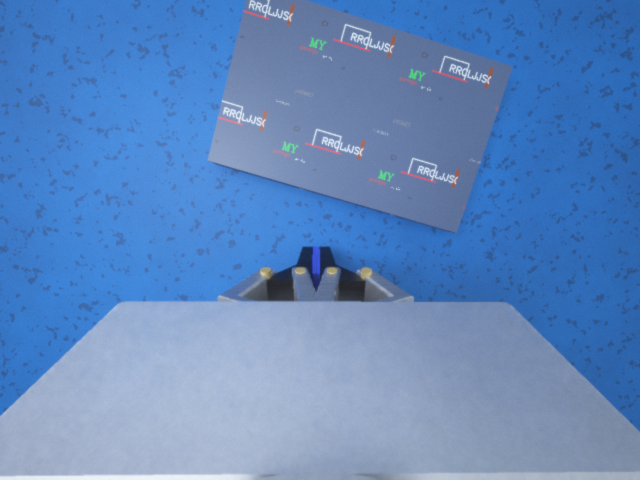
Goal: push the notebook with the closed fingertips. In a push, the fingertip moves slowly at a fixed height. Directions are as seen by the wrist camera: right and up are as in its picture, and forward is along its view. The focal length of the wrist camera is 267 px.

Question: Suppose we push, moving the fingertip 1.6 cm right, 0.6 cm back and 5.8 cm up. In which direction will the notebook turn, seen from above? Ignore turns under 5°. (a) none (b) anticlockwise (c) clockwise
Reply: a

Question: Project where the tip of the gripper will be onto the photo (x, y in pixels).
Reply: [345, 159]

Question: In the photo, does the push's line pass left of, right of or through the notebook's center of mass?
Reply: Through it
